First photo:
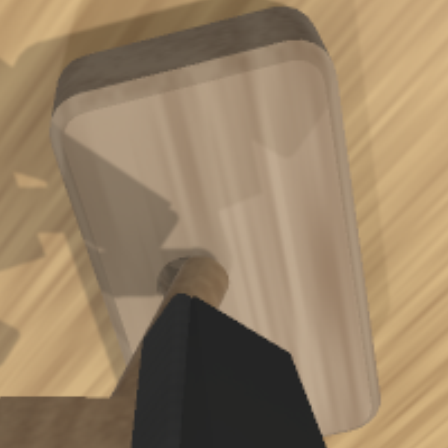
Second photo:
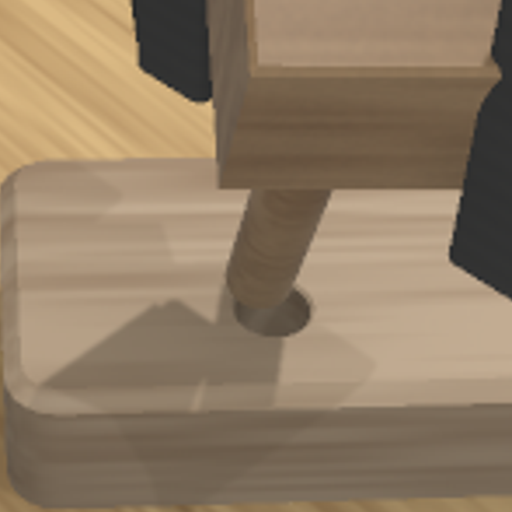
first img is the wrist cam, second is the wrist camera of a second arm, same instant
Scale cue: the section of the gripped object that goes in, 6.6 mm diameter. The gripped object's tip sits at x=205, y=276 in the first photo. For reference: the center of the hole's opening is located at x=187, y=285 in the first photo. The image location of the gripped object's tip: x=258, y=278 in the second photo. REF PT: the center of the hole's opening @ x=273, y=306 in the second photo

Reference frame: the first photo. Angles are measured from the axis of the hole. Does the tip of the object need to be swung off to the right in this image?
No.
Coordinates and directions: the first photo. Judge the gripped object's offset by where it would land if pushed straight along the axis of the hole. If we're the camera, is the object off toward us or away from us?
toward us
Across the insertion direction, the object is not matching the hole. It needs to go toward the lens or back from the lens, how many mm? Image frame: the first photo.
Back from the lens, 2 mm.
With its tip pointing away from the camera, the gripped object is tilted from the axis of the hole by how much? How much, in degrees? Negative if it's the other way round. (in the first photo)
-4
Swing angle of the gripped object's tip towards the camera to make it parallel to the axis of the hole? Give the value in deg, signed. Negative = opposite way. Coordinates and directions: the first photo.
-4
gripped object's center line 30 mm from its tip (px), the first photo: x=127, y=429
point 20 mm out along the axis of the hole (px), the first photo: x=195, y=369
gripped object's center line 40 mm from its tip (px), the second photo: x=343, y=47
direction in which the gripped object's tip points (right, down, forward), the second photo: [-0.08, 0.27, 0.96]
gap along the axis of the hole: 1 mm
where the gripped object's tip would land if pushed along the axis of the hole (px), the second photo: x=257, y=287
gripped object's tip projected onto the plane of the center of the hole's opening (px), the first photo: x=204, y=272
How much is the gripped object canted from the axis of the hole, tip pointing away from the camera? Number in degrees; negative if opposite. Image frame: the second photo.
20
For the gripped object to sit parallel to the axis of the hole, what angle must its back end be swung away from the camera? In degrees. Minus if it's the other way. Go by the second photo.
20
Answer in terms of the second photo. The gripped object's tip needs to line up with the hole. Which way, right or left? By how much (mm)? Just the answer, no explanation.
right, 2 mm
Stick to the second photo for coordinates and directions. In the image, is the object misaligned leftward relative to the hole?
Yes
